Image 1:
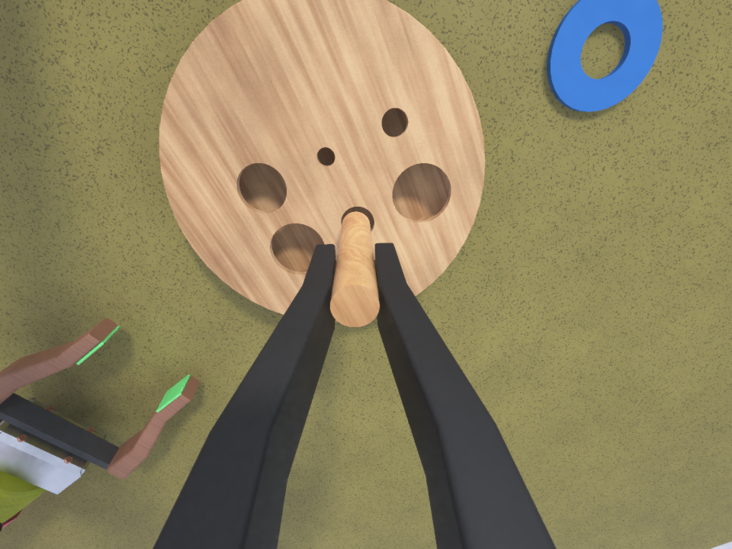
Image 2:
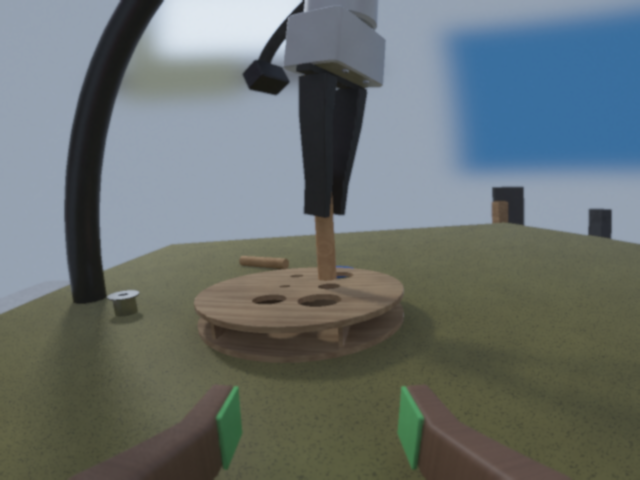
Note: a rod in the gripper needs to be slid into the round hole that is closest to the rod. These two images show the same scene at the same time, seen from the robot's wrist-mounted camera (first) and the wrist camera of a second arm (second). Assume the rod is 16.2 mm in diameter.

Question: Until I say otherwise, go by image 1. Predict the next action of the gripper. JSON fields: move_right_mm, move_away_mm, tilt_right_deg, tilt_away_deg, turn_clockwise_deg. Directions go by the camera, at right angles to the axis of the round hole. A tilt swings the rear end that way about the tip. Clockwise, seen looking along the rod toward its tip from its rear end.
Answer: {"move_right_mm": 0.9, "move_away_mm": 0.6, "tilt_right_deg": 0, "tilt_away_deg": 0, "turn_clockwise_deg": 0}

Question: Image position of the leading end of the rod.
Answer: (356, 225)

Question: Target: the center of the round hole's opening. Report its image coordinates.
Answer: (357, 223)

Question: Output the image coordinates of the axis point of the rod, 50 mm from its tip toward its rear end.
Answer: (355, 258)

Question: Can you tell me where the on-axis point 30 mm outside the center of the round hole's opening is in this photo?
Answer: (357, 239)

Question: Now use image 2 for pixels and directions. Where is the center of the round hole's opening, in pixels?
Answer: (329, 286)

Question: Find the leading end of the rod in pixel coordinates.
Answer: (327, 278)

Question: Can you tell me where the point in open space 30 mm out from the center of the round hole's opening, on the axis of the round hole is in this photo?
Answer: (327, 252)

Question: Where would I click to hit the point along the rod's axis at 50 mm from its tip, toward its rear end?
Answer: (324, 221)

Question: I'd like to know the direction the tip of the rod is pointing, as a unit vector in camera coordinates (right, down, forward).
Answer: [0.06, 0.99, 0.12]

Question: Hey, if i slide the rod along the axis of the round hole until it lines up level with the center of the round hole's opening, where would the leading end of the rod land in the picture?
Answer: (327, 286)

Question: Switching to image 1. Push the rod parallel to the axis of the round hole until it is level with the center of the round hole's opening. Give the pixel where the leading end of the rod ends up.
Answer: (356, 222)
